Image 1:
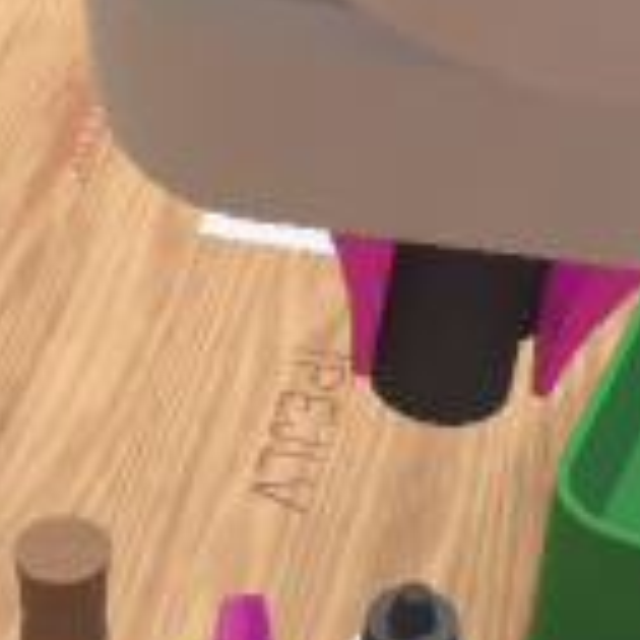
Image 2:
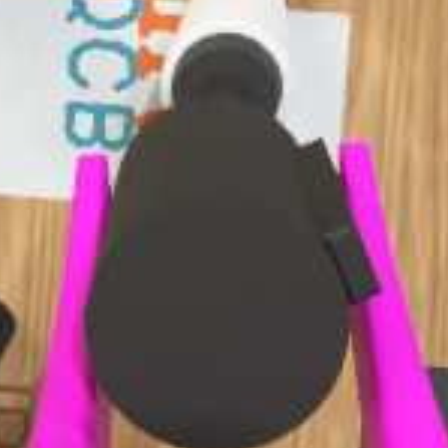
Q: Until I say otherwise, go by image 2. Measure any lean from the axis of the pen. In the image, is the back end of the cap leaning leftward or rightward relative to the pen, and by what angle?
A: Rightward, 2°
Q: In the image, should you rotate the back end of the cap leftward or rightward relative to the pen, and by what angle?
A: Leftward, 2°
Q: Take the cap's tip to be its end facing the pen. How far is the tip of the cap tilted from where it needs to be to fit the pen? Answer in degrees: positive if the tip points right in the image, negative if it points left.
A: -2°
